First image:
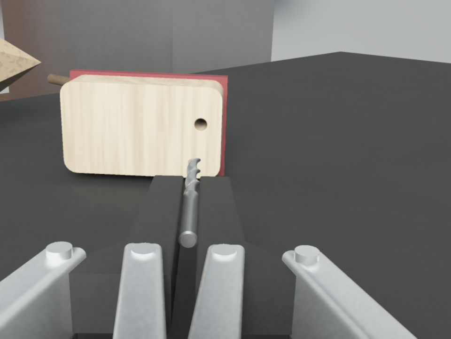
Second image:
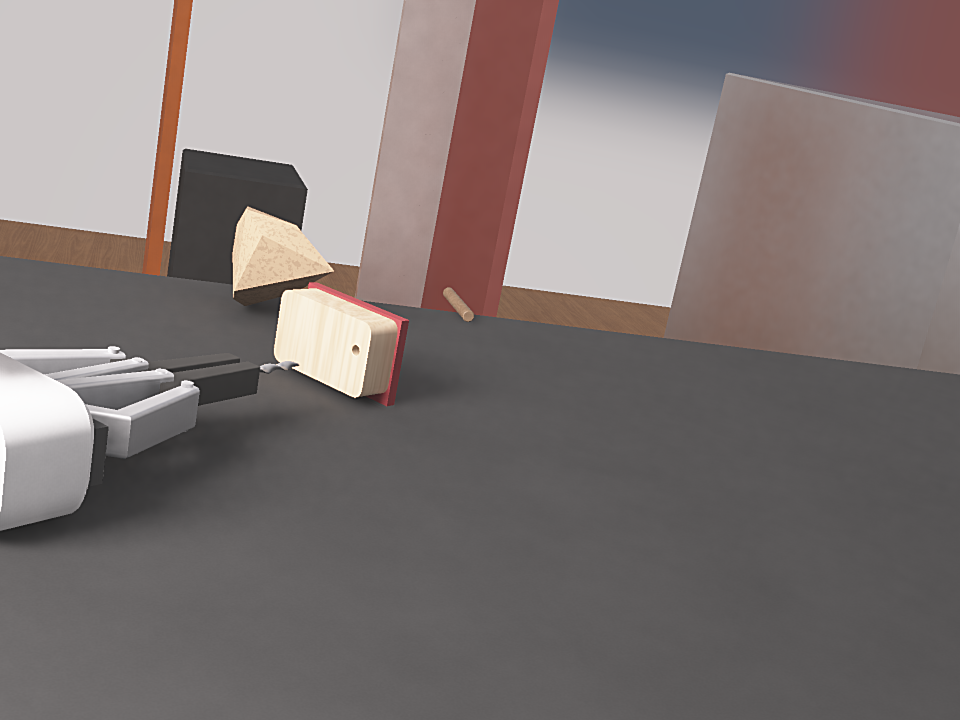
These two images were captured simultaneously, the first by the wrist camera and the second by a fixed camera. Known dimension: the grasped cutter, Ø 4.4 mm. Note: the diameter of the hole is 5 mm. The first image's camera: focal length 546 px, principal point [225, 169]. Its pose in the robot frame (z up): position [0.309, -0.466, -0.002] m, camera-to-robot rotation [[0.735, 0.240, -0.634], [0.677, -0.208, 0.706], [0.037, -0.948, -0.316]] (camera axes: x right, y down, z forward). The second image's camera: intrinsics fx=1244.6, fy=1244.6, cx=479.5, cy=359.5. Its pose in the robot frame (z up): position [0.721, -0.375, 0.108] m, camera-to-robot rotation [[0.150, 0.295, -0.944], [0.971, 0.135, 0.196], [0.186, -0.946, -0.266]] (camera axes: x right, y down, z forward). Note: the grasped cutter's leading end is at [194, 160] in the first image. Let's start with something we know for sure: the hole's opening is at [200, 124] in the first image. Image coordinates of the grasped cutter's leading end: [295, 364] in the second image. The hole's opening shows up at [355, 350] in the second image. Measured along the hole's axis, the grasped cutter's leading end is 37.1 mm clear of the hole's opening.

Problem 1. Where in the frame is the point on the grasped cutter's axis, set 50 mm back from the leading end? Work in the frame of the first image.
[189, 223]
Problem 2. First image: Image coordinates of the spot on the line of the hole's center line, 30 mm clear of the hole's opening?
[194, 146]
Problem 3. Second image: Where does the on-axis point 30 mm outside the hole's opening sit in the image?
[307, 356]
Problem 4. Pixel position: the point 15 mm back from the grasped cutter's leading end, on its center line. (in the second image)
[271, 368]
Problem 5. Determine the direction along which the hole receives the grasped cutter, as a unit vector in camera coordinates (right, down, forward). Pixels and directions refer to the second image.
[0.64, -0.09, 0.77]
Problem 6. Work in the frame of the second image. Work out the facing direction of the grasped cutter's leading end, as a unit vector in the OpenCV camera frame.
[0.59, -0.11, 0.80]
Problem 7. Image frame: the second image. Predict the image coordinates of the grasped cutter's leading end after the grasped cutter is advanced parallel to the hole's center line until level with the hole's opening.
[355, 357]
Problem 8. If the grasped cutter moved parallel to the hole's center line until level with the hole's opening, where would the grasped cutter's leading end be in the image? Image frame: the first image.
[202, 132]
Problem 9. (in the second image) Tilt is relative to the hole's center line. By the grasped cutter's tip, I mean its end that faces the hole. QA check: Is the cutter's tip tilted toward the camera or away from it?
The tip is tilted 3.3° away from the camera.
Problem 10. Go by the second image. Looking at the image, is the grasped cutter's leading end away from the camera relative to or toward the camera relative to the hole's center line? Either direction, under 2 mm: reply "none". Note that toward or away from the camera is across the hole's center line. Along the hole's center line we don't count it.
none
